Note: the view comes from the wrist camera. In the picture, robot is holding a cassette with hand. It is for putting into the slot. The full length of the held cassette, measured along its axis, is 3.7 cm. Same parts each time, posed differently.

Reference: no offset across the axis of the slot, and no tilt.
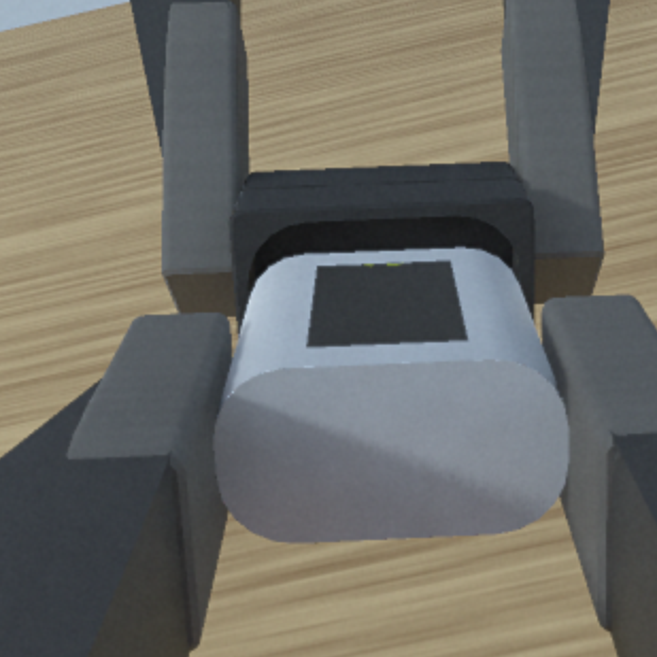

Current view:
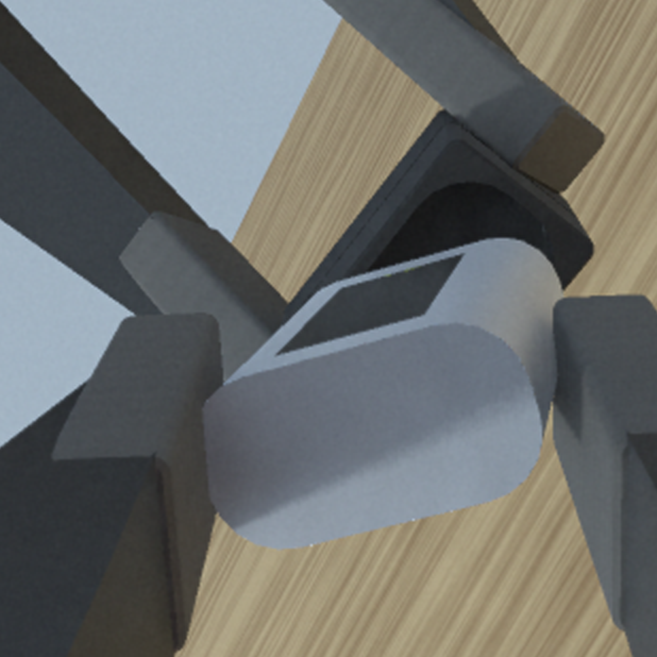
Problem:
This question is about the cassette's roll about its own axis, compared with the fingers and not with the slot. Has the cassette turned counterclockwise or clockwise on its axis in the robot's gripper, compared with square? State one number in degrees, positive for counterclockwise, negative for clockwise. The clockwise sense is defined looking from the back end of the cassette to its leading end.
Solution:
+15
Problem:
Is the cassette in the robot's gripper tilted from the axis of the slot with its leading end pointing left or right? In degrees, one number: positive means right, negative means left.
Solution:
+10
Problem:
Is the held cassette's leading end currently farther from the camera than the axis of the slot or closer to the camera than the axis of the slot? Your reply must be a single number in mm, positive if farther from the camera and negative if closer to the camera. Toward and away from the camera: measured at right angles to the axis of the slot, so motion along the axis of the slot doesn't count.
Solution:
-0.4
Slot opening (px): x=432, y=311
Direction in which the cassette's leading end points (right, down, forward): [0.15, -0.28, 0.95]

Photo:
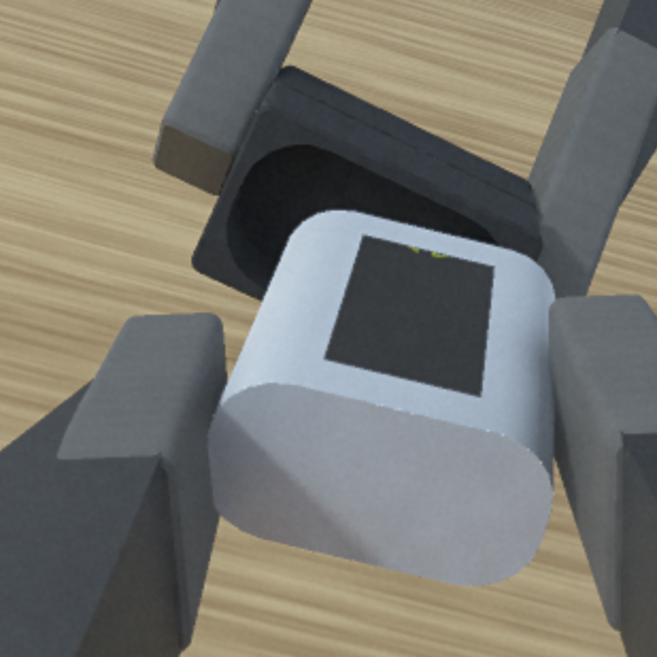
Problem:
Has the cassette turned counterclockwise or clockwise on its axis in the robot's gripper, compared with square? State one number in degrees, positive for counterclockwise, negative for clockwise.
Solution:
-14
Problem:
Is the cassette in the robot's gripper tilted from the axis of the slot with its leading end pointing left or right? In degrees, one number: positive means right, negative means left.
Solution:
+3
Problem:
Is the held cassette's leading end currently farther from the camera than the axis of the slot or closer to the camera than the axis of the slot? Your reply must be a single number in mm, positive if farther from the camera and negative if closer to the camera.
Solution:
+1.7
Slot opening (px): x=366, y=254
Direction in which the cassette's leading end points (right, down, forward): [0.09, -0.47, 0.88]

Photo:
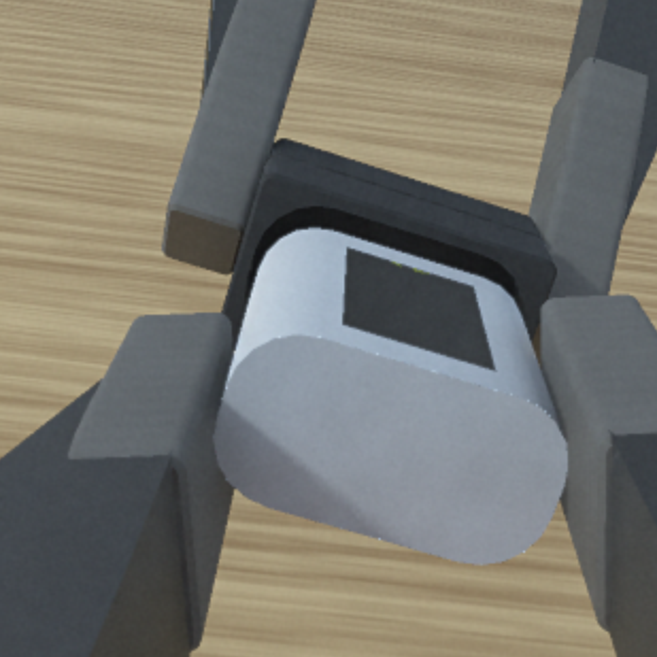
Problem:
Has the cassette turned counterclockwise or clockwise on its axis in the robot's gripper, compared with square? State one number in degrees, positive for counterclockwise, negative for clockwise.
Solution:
-20
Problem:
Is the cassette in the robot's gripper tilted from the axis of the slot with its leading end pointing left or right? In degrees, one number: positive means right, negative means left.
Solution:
0
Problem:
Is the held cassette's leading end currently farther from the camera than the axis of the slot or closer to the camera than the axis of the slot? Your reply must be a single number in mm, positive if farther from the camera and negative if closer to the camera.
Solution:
-0.1
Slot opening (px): x=385, y=304
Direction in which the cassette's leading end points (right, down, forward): [-0.03, -0.33, 0.94]

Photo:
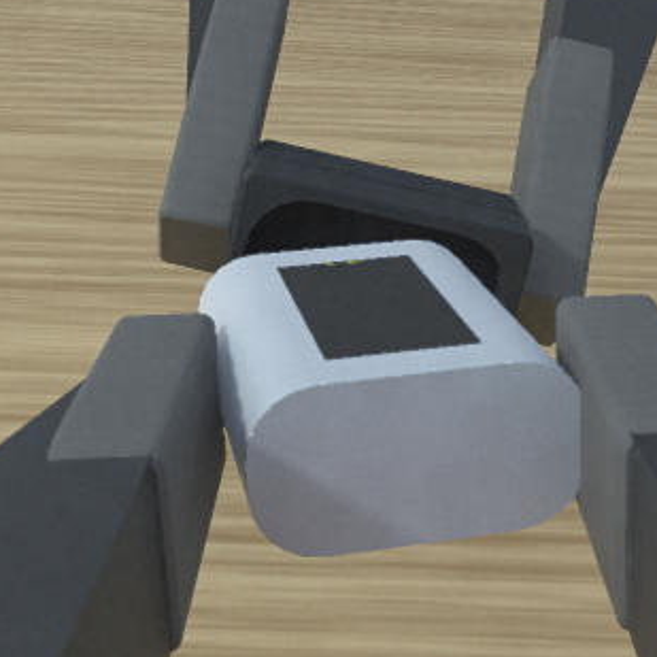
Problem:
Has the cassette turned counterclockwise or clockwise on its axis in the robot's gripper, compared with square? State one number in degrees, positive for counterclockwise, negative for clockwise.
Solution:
0
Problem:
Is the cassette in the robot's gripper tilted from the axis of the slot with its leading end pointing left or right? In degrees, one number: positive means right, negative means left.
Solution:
-12
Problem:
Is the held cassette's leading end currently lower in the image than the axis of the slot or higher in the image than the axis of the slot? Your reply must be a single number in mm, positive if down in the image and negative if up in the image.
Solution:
-1.0
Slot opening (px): x=372, y=289
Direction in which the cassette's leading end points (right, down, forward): [-0.23, -0.36, 0.91]

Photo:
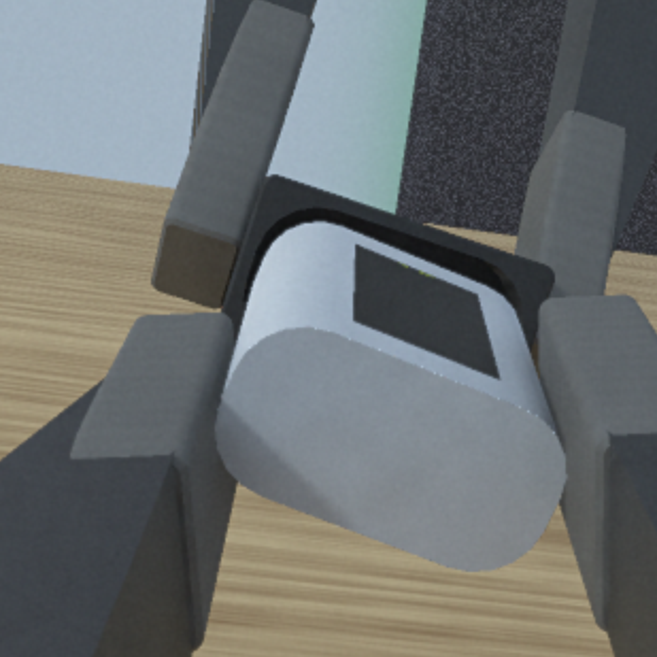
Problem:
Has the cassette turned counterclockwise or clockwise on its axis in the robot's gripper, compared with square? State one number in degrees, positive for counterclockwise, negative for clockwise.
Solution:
-25
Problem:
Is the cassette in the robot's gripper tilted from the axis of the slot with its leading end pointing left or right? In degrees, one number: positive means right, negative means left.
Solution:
+3
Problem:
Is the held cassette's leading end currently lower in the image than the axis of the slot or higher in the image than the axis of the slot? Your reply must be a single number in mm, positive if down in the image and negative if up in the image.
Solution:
+0.8
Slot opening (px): x=385, y=309
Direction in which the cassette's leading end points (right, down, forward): [-0.03, -0.33, 0.94]
